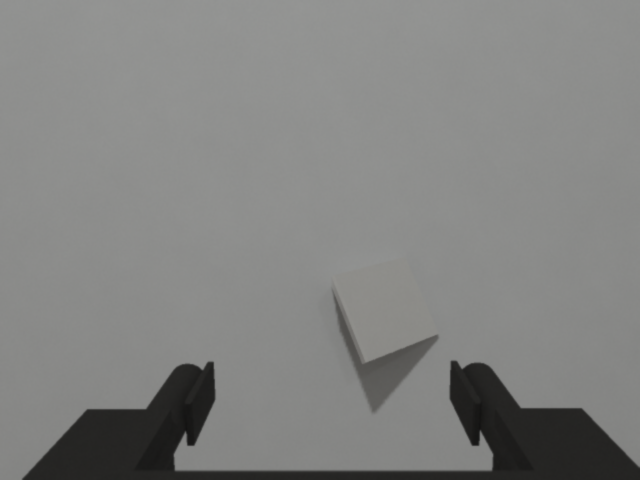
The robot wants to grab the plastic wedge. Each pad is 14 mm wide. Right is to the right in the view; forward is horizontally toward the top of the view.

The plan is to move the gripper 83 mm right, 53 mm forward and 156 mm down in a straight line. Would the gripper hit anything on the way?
Yes
